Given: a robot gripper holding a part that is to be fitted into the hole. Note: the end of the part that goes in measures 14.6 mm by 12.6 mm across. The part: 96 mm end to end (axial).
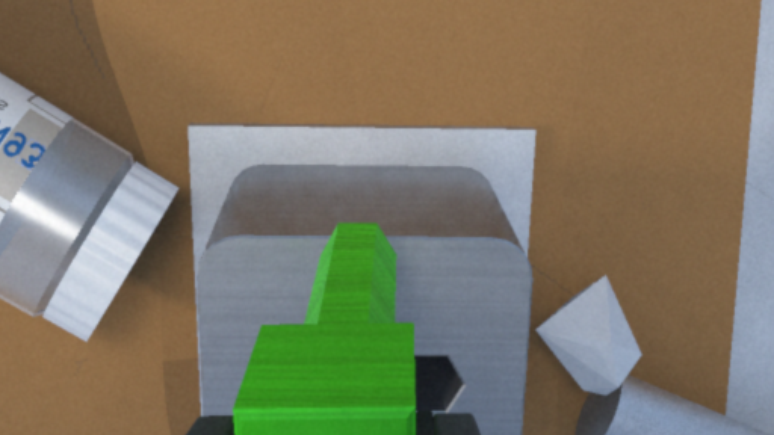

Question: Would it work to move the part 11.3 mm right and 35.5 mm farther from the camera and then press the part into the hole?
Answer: No. Swing the part's tail end 3° right, pivoting on its tip. Twist it 2° clockwise, as seen from its tail end. Then make that move, and push it straight in.
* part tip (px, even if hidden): (358, 253)
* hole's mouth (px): (429, 384)
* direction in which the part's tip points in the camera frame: [0.02, -0.37, 0.93]
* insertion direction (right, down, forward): [-0.03, -0.37, 0.93]
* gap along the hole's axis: 15.3 mm
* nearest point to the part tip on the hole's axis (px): (434, 414)
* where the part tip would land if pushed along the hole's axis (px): (357, 232)
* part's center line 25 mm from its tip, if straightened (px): (359, 295)
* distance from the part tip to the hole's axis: 37.3 mm
